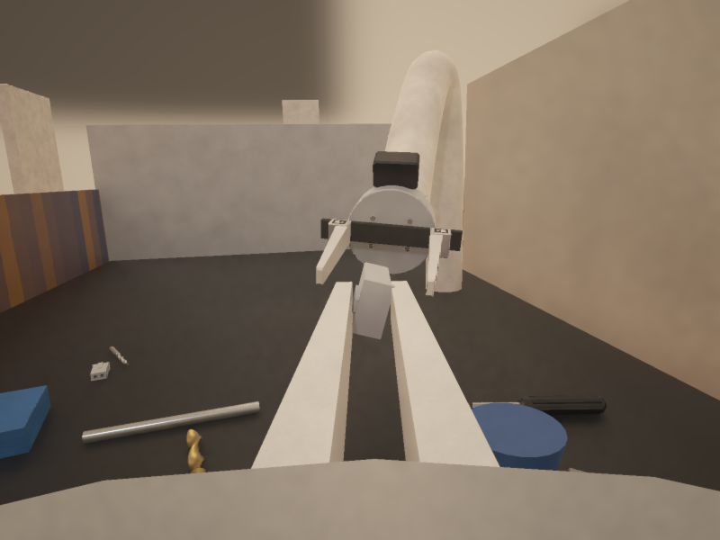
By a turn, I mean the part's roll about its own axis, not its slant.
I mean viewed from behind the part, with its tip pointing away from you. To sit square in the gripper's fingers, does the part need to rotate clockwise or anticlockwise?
anticlockwise
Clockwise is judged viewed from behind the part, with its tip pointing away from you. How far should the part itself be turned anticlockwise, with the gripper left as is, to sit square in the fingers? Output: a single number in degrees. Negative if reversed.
15
